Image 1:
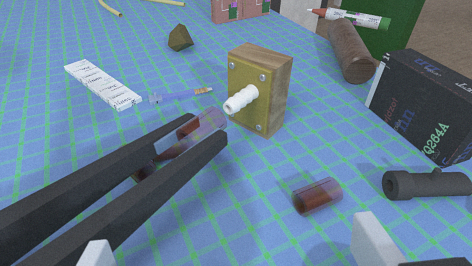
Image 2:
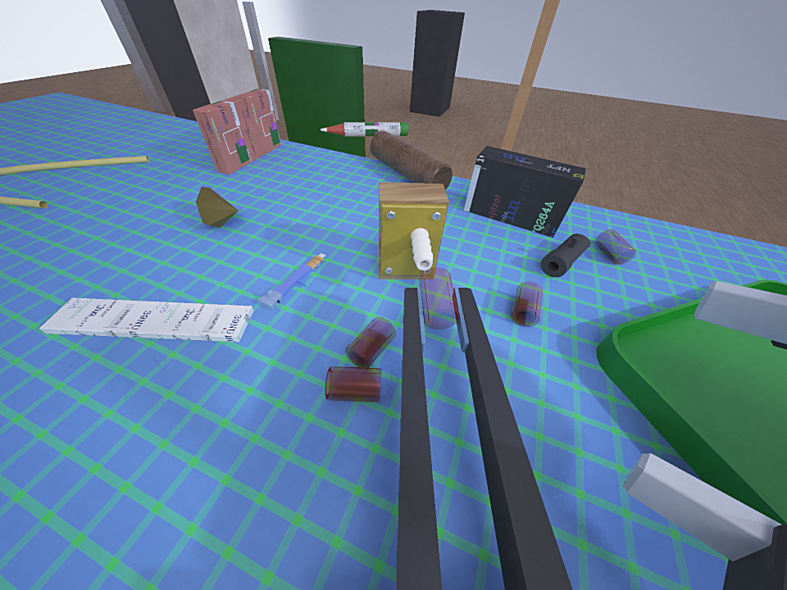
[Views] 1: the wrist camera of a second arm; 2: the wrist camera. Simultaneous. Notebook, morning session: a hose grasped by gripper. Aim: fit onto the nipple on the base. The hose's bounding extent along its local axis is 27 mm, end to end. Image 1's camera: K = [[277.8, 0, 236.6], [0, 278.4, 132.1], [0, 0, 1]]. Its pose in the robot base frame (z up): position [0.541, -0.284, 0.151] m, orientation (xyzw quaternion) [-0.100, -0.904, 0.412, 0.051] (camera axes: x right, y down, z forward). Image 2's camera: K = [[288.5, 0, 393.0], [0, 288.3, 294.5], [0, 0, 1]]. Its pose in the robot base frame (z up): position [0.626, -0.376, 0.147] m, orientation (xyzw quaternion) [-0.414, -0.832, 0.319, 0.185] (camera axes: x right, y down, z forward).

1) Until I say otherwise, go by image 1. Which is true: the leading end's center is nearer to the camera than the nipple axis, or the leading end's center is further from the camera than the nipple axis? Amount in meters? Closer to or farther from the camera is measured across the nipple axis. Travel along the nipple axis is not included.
nearer, 0.0045 m

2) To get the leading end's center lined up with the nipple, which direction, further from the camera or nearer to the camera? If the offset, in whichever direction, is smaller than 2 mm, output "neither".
further

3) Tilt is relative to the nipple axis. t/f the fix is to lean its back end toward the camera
true

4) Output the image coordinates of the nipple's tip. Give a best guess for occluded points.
(227, 108)

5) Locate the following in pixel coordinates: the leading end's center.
(217, 117)

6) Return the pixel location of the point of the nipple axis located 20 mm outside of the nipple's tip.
(207, 123)

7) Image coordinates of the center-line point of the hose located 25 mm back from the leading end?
(187, 139)

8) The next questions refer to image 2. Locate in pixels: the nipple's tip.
(424, 264)

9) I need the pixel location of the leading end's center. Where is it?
(435, 278)

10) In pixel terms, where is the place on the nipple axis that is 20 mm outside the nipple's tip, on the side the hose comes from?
(428, 289)

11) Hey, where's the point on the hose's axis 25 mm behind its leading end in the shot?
(440, 317)

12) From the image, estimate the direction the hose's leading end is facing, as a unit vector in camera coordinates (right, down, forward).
[-0.02, -0.77, 0.64]

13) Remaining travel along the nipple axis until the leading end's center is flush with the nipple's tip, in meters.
0.0142 m

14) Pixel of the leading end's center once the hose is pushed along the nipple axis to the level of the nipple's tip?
(431, 260)

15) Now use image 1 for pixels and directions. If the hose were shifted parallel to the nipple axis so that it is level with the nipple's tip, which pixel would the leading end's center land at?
(232, 107)
